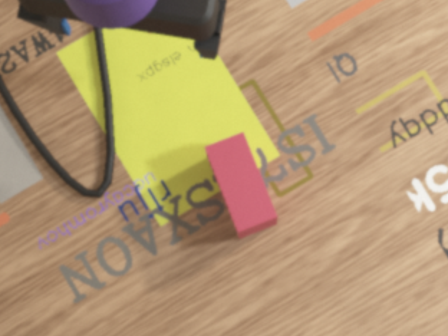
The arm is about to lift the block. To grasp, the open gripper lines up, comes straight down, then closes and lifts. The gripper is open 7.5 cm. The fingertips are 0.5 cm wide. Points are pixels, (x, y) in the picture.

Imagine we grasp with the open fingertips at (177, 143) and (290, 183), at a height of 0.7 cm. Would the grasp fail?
No
